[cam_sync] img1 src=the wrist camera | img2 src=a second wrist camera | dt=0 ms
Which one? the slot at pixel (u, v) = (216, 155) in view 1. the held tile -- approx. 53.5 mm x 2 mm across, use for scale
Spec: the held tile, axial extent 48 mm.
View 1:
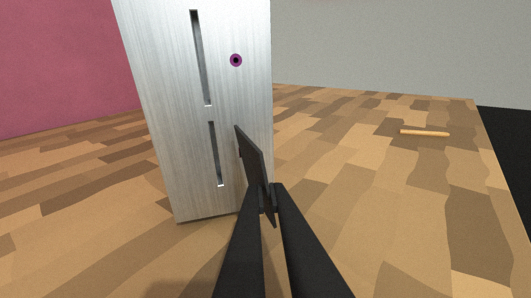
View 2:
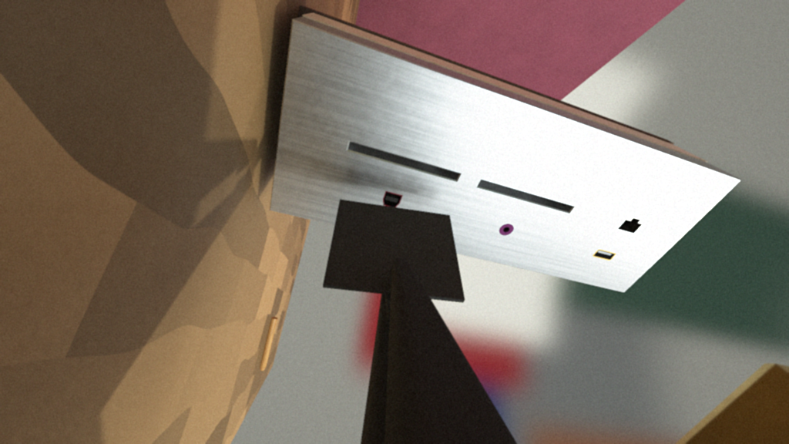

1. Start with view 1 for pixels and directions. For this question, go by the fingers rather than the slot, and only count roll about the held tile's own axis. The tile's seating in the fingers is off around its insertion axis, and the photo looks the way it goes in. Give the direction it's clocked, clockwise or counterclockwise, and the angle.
counterclockwise, 8°

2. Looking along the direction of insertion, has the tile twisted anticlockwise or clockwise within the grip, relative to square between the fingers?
anticlockwise

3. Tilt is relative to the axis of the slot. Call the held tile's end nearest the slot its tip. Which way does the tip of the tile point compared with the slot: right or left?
Left

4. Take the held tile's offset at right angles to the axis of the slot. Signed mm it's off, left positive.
-19 mm

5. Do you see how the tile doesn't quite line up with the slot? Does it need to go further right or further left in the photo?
It needs to go further left.

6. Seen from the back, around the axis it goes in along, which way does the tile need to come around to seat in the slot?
Clockwise
